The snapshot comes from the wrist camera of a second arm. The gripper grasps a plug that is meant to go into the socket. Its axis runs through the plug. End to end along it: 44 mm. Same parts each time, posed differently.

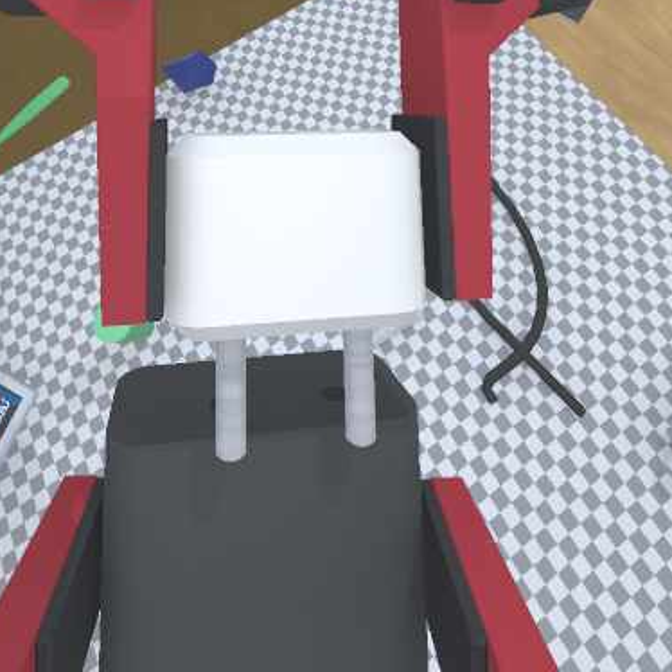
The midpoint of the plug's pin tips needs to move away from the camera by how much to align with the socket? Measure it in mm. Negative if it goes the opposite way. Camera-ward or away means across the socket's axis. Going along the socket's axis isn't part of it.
14.3
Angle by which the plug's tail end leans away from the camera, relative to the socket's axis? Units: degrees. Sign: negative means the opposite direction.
0.0
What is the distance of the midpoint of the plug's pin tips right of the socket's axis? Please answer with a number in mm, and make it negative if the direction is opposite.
2.5
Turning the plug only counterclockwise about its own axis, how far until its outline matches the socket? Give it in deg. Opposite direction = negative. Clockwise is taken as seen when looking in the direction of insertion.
0.0
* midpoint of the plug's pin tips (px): [297, 447]
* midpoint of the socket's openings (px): [280, 398]

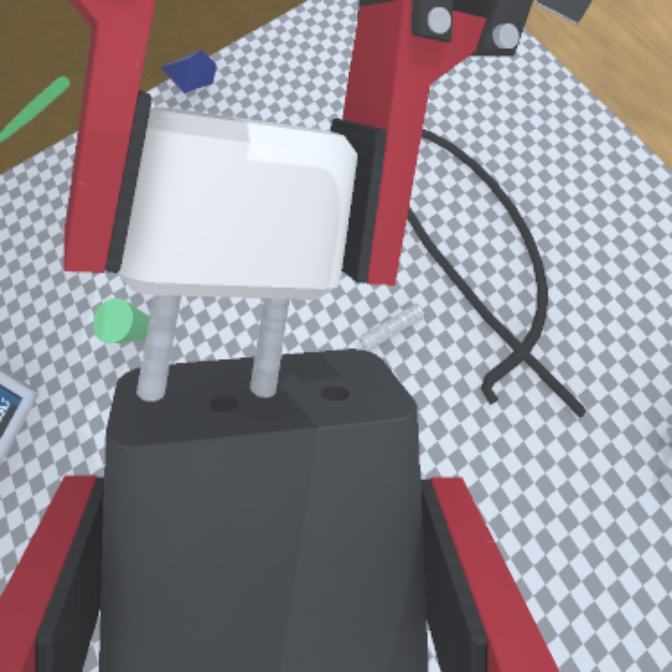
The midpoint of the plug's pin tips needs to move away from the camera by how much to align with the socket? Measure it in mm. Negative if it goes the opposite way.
2.8
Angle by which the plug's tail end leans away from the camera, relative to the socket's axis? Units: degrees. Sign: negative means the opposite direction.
-1.7
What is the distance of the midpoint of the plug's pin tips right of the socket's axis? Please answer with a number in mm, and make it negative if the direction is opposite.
-11.9
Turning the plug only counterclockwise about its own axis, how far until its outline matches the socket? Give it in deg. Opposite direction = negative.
-11.3
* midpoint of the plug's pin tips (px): [208, 394]
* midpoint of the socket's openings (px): [280, 398]

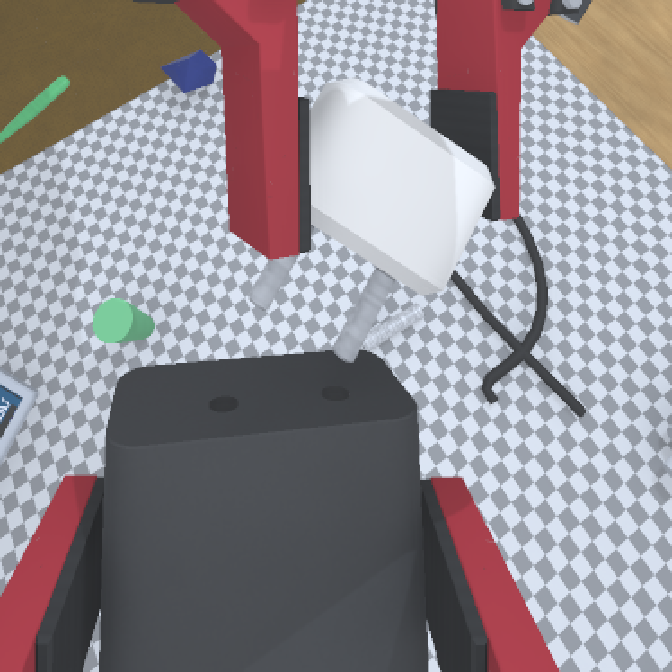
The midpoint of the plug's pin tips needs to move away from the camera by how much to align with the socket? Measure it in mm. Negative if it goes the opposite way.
-7.3
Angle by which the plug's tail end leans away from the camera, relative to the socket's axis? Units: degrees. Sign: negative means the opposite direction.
8.3
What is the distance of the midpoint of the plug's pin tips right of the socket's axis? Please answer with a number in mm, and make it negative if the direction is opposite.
3.5
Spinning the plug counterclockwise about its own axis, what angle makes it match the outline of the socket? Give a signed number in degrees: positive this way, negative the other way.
-3.3
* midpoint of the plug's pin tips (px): [299, 331]
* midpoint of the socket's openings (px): [280, 398]

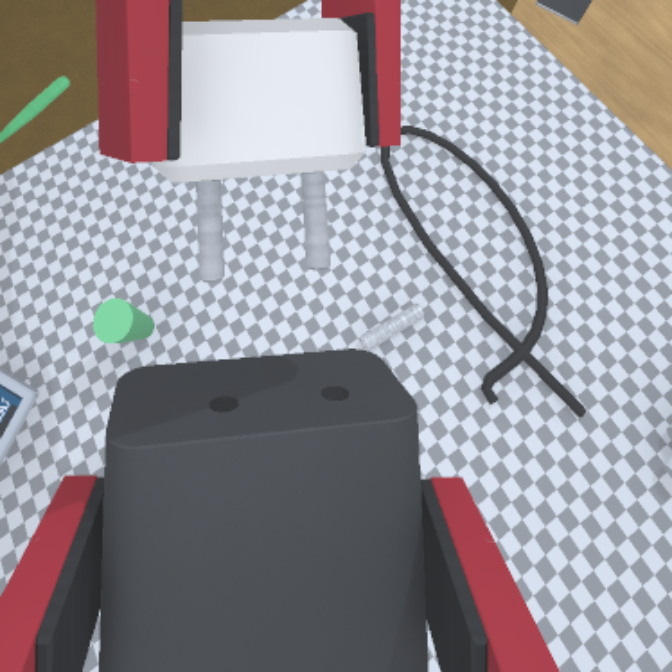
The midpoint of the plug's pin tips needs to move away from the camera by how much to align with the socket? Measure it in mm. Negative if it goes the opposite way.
-1.3
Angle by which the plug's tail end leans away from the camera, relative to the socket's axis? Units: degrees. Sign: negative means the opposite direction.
1.4
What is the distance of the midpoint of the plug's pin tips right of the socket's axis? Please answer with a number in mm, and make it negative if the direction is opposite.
-2.2
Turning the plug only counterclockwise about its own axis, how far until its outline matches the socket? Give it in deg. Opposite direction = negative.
-1.0
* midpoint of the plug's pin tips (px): [266, 273]
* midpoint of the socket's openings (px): [280, 398]

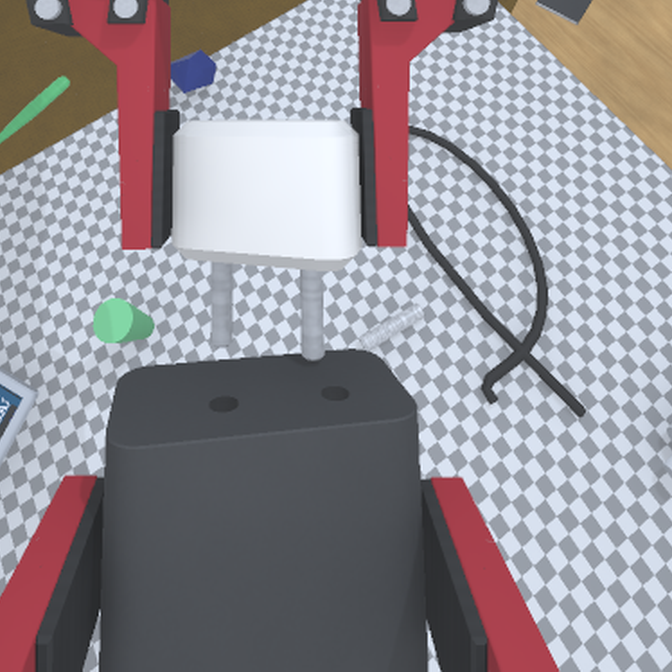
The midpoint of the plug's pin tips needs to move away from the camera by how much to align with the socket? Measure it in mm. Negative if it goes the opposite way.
-15.7
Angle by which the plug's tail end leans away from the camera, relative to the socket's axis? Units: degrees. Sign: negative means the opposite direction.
0.0
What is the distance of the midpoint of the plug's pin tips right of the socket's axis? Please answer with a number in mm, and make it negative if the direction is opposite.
-2.5
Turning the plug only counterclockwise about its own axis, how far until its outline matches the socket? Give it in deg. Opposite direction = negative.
28.3
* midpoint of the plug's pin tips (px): [266, 350]
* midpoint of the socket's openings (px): [280, 398]

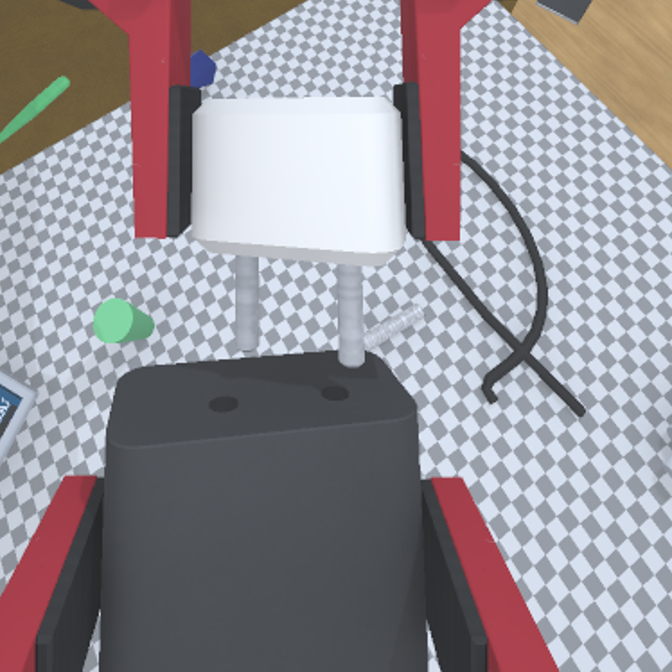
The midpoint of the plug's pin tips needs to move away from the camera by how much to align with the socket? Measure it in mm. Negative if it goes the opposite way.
-2.4
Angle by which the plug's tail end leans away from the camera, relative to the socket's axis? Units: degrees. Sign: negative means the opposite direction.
0.0
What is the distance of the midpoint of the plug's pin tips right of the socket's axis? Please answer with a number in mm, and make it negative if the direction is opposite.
3.1
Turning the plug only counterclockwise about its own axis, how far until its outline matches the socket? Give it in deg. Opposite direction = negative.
29.1
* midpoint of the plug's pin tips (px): [298, 355]
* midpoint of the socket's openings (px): [280, 398]

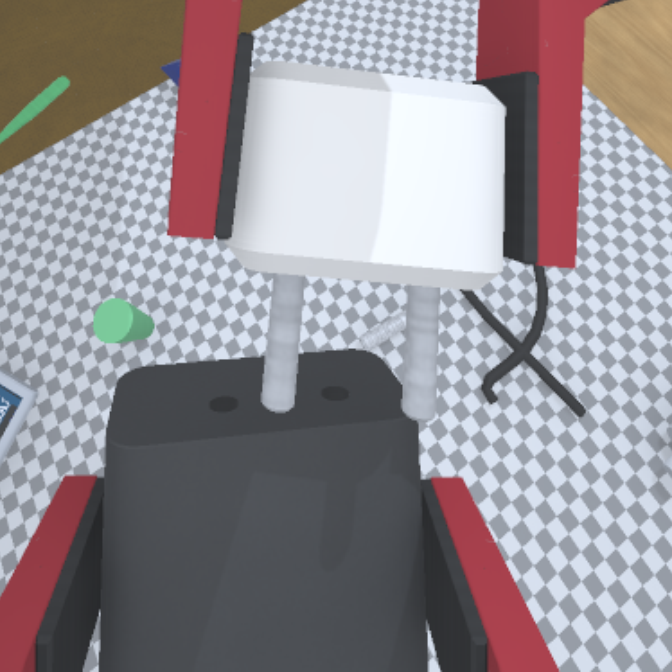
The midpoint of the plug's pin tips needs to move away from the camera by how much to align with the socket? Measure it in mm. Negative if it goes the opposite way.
21.7
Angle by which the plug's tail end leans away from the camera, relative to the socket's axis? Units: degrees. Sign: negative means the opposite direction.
4.7
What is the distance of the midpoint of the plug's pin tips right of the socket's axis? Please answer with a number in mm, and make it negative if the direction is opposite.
10.0
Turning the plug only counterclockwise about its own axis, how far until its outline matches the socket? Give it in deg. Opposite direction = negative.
3.2
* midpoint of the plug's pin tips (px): [348, 411]
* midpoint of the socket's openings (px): [280, 398]

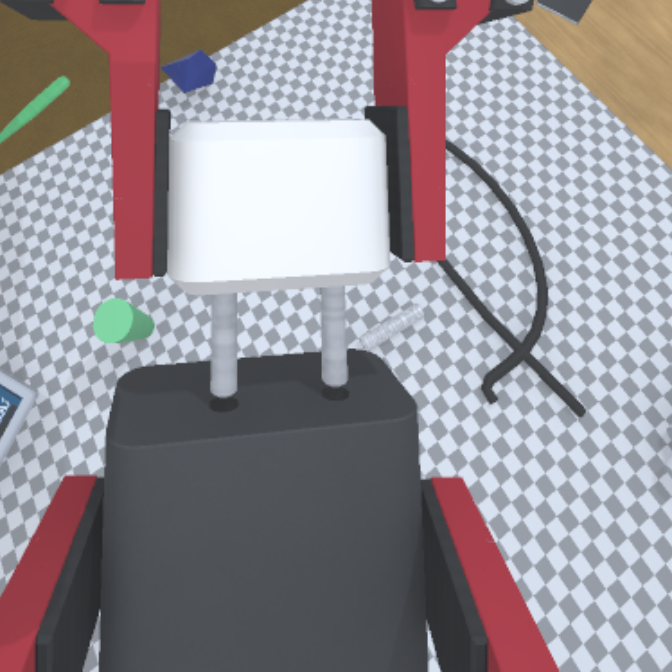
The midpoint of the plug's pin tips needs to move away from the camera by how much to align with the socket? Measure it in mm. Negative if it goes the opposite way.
0.0
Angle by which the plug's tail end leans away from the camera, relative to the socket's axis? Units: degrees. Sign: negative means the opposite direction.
0.0
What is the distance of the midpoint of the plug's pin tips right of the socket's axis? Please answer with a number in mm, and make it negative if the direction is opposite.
0.0
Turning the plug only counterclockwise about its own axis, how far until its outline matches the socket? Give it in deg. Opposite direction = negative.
0.0
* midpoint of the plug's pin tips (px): [280, 387]
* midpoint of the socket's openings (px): [280, 398]
